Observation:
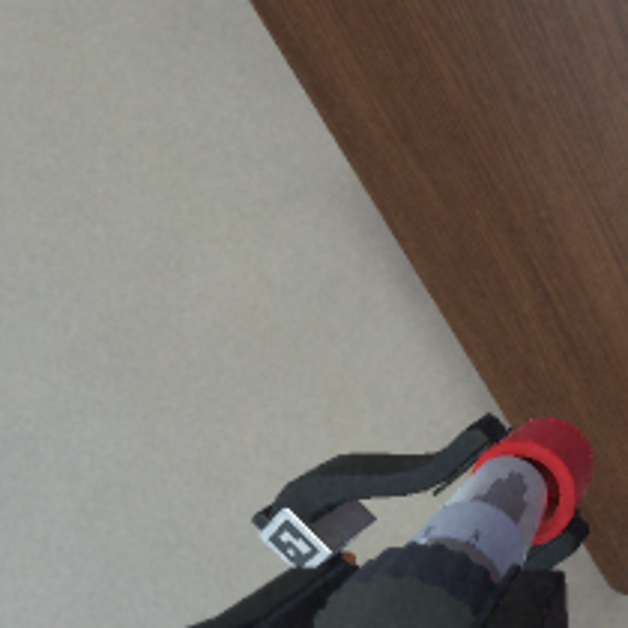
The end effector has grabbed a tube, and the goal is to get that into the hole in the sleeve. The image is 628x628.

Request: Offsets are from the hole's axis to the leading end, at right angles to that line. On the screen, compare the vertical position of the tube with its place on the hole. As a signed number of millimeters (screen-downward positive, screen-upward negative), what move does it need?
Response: +5 mm
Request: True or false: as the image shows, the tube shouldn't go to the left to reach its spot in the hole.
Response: False
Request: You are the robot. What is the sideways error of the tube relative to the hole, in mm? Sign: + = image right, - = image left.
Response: +1 mm
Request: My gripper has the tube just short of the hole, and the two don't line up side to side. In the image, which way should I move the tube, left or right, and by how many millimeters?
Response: Left, 1 mm
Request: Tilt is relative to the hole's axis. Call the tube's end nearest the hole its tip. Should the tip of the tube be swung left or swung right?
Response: It should be swung right.
